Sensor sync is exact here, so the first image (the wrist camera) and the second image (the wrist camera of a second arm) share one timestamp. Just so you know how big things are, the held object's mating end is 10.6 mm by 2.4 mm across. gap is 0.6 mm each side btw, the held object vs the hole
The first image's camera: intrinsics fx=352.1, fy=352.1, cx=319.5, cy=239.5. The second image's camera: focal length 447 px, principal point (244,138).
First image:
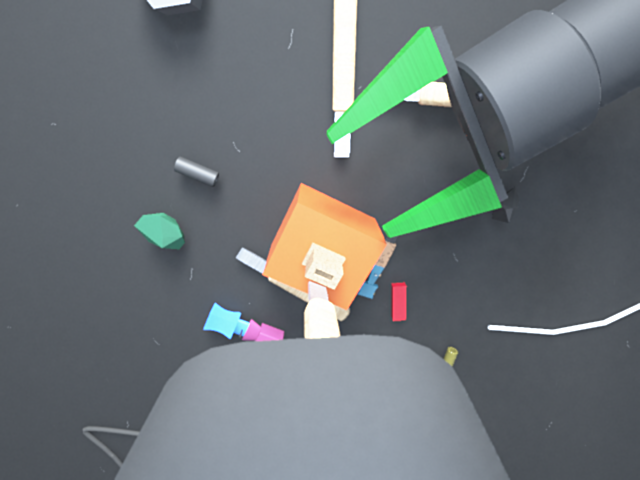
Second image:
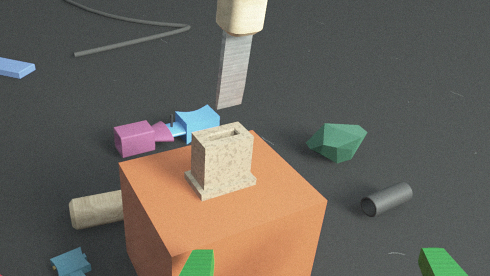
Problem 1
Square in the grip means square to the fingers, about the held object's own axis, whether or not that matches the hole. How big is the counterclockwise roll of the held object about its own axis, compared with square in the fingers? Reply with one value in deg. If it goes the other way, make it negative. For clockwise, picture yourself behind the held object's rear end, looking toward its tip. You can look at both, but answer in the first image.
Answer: -28
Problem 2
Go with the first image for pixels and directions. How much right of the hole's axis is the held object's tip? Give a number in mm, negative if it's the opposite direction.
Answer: -4.3
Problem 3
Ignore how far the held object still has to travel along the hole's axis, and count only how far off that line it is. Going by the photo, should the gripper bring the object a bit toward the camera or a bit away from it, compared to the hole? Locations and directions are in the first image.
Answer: A bit toward the camera, 1.0 mm.
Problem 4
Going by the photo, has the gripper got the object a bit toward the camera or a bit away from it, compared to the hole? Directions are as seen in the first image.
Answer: A bit away from the camera, 1.0 mm.
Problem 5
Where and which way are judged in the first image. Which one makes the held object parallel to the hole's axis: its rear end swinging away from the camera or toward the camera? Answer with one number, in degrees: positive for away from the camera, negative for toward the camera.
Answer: 5
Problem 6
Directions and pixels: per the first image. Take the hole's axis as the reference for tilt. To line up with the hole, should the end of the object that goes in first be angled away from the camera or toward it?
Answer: toward
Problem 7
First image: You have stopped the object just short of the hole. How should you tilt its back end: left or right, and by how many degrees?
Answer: Left, 3°
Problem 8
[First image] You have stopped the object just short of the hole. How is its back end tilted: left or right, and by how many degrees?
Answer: Right, 3°
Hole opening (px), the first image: (324,275)
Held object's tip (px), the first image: (317,285)
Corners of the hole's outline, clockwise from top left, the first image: (316,269), (333,276), (331,281), (314,273)
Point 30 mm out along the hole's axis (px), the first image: (325,301)
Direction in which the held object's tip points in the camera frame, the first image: [-0.05, -0.29, 0.96]
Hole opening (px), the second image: (222,134)
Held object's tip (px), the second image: (228,105)
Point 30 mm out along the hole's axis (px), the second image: (227,60)
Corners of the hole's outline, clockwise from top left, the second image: (206,135), (234,129), (238,133), (210,140)
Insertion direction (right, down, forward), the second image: [-0.08, 0.84, 0.54]
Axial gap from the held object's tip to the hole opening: 10.2 mm
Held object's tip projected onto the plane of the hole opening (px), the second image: (226,128)
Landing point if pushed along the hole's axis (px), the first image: (317,277)
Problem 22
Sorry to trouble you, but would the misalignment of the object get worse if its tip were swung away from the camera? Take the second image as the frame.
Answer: Yes
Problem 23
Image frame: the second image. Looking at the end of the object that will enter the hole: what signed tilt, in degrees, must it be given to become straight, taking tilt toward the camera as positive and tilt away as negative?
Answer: 5°
